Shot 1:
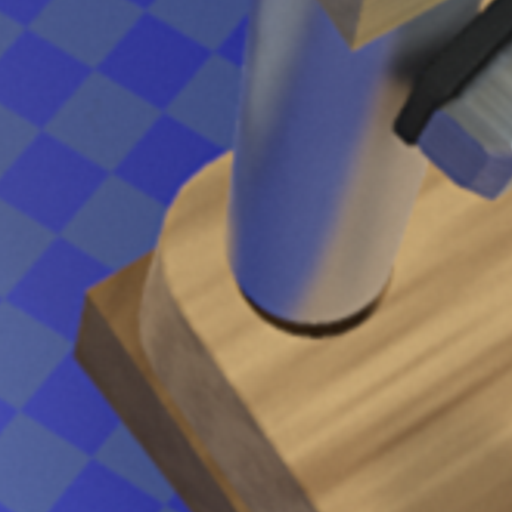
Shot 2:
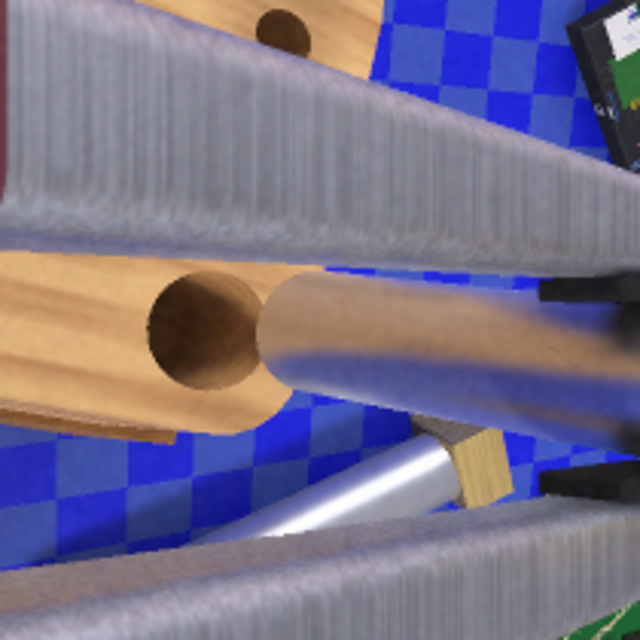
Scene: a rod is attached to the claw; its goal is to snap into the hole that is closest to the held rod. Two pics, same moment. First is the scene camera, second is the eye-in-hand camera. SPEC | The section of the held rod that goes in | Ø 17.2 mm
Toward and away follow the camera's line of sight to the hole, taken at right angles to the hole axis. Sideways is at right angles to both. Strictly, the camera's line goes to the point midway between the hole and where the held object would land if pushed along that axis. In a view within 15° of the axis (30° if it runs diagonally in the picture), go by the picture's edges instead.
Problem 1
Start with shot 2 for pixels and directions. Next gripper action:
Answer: Swing the rod's tail end 5 deg up in the image, pivoting on its tip. Shift the rod 4.3 mm towards the camera. Then guide it straight in.
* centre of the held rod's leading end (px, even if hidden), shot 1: (309, 246)
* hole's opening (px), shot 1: (313, 259)
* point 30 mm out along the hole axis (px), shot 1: (355, 183)
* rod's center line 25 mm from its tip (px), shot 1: (328, 162)
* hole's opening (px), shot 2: (210, 330)
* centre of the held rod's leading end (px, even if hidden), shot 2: (308, 330)
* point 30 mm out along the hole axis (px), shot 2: (330, 330)
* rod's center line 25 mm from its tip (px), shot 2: (418, 346)
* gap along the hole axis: 17.7 mm
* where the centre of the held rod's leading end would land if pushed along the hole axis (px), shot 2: (239, 330)
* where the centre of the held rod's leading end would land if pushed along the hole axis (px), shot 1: (287, 287)
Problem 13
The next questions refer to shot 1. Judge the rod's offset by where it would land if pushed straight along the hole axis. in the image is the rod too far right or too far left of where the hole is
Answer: too far left
